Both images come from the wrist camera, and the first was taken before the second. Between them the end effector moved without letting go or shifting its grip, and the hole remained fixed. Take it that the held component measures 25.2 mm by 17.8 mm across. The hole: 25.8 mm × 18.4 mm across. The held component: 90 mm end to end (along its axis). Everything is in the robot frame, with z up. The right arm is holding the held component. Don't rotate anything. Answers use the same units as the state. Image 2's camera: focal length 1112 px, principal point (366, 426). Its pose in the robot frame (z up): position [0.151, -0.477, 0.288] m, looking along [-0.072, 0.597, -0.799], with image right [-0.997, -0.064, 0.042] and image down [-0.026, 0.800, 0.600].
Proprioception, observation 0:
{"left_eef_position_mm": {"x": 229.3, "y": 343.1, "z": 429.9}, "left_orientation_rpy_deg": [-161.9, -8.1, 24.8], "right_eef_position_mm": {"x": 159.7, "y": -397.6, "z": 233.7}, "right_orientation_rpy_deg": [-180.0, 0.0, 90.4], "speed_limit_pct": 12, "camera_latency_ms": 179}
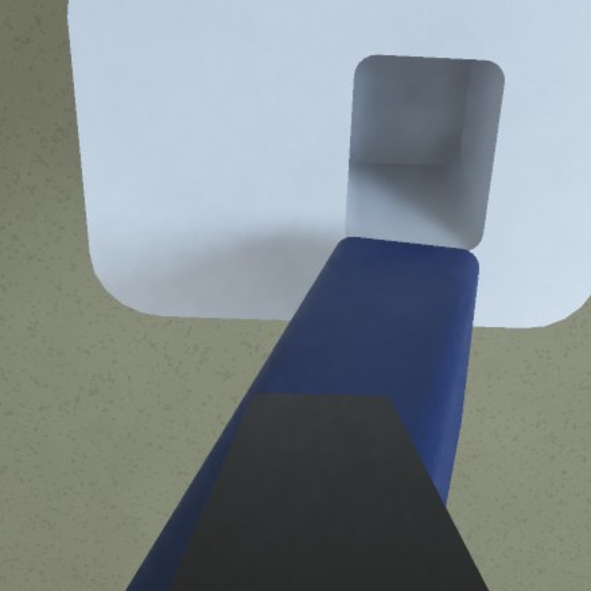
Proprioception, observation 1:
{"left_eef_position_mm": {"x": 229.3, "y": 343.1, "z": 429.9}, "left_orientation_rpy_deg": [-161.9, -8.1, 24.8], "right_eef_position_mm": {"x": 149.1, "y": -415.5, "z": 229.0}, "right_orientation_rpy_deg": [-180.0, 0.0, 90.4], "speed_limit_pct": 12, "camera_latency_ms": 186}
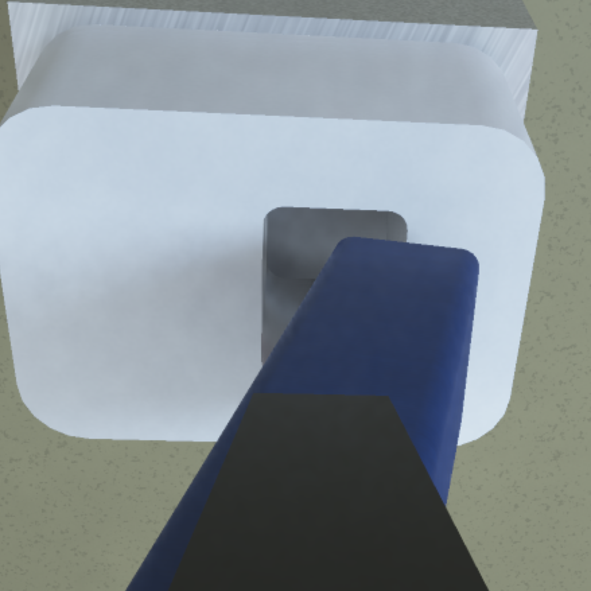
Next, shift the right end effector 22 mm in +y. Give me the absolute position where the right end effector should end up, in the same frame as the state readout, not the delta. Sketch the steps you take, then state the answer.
Now at {"x": 149.1, "y": -415.5, "z": 229.0}
Move by {"x": 0.0, "y": 22.0, "z": 0.0}
x: 149.1 + 0.0 = 149.1
y: -415.5 + 22.0 = -393.5
z: 229.0 + 0.0 = 229.0
So: {"x": 149.1, "y": -393.5, "z": 229.0}
